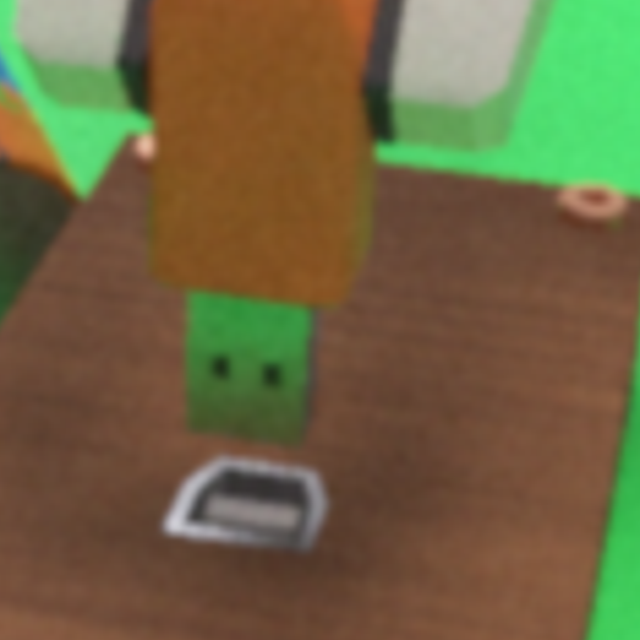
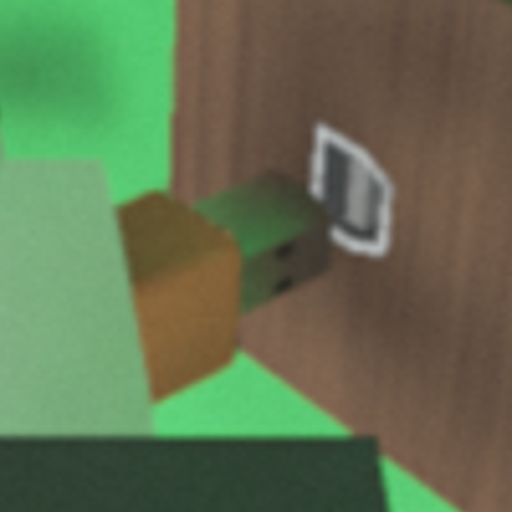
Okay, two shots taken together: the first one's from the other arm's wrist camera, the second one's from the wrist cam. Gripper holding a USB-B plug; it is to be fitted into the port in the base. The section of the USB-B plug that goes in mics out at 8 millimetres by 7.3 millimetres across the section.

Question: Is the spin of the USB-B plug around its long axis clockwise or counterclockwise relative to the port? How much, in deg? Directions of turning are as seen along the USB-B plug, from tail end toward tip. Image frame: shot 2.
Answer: 0°
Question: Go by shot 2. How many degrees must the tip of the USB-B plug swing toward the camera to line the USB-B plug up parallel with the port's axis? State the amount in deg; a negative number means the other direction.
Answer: 0
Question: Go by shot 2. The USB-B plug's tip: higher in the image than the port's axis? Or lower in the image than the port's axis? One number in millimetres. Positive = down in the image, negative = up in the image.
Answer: 1
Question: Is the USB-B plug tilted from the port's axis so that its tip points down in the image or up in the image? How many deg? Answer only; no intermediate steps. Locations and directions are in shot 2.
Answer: Up, 2°
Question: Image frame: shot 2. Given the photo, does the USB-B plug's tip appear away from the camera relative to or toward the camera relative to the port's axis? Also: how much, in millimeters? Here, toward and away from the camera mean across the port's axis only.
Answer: Toward, 1 mm
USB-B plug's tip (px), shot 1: (254, 414)
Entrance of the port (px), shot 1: (252, 502)
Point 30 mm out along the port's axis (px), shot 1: (258, 116)
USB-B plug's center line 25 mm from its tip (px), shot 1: (268, 82)
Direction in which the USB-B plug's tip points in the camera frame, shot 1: [0.00, 0.81, 0.58]
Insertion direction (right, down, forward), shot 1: [0.03, 0.80, 0.60]
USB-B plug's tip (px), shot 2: (303, 224)
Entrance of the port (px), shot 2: (351, 196)
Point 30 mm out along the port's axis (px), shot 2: (74, 315)
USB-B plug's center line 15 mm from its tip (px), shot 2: (168, 289)
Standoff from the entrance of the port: 7 mm
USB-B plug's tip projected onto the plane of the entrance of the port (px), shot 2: (360, 200)
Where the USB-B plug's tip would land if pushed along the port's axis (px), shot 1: (253, 492)
